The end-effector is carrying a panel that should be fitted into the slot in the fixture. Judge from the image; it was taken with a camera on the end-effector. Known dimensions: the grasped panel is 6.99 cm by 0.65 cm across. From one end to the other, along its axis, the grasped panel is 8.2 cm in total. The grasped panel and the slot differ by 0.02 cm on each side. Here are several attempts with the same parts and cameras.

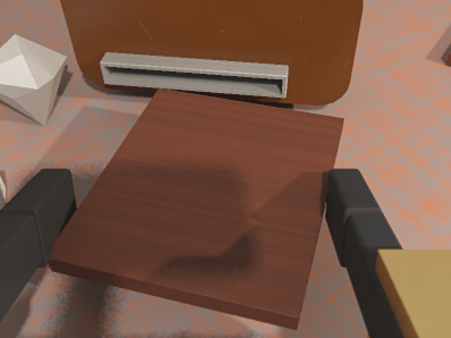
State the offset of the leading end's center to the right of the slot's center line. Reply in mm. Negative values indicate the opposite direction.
+23
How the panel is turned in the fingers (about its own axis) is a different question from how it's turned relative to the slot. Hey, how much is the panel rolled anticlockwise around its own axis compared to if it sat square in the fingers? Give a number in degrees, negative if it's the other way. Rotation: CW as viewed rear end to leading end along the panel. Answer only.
0.0
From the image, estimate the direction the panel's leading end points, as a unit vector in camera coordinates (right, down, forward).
[0.26, -0.71, 0.66]

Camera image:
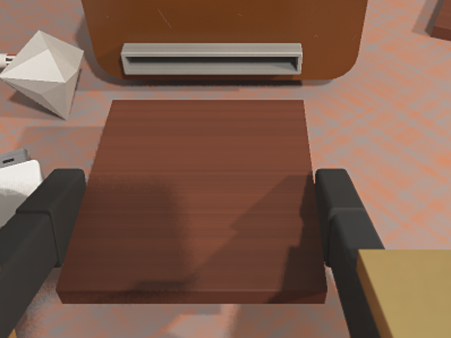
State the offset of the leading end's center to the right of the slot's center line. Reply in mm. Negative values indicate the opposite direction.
0
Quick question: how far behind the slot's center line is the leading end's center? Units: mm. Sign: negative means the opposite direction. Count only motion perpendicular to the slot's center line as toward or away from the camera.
0
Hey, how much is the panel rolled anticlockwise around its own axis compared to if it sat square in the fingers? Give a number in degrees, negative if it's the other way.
0.0
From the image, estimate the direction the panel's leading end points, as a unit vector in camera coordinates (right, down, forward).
[0.00, -0.73, 0.68]

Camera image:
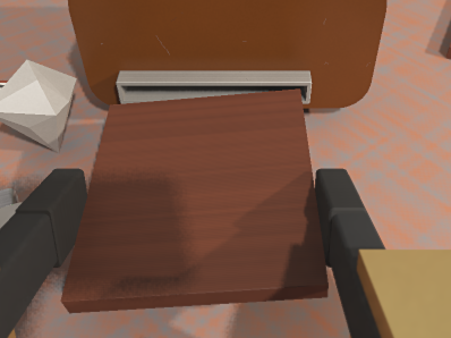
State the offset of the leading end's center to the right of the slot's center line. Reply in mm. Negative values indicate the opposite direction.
-3
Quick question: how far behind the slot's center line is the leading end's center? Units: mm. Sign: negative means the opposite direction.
-1
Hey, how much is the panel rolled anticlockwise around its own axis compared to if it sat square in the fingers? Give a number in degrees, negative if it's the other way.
+5.1
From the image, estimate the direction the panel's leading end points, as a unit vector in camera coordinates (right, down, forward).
[-0.02, -0.75, 0.66]

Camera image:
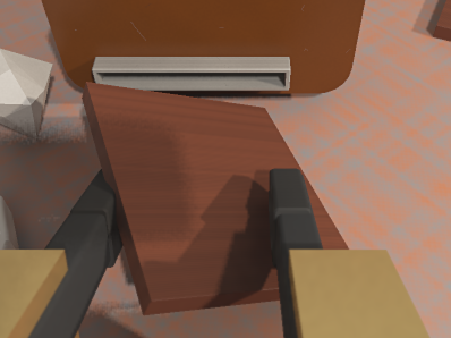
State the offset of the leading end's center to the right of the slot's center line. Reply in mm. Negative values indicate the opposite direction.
-3
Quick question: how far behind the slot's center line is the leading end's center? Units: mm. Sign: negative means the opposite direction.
+1
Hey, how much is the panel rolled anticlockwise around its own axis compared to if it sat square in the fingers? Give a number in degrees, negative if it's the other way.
-26.4
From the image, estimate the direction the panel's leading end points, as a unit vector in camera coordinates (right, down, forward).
[-0.36, -0.74, 0.56]

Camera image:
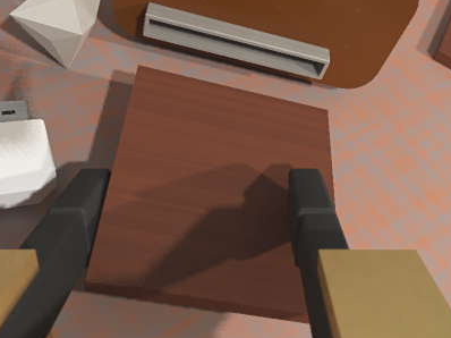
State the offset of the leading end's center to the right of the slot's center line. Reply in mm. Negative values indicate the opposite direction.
0
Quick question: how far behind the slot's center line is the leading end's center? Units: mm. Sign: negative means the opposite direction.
0
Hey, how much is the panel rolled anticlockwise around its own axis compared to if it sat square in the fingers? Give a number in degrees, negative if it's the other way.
-15.5
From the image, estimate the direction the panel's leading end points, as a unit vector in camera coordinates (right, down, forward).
[0.04, -0.81, 0.58]
